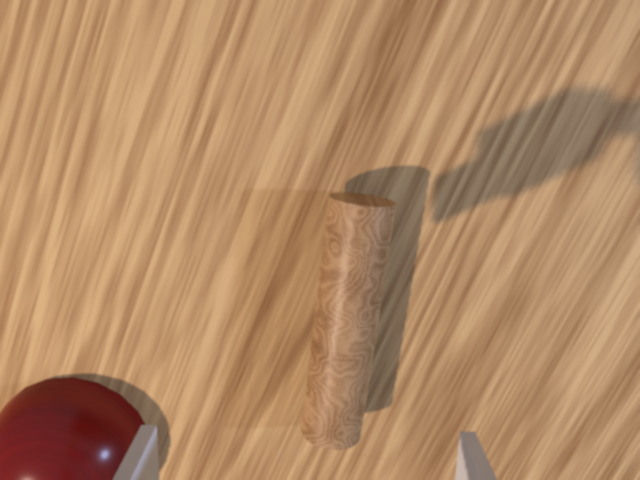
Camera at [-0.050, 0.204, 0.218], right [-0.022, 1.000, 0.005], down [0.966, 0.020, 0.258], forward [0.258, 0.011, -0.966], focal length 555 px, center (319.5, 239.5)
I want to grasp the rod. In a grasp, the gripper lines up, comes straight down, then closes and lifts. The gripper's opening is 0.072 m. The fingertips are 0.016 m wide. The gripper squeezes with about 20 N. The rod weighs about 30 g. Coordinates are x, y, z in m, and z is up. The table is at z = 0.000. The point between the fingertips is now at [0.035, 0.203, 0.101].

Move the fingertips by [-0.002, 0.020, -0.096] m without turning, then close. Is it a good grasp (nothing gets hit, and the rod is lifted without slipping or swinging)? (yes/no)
yes
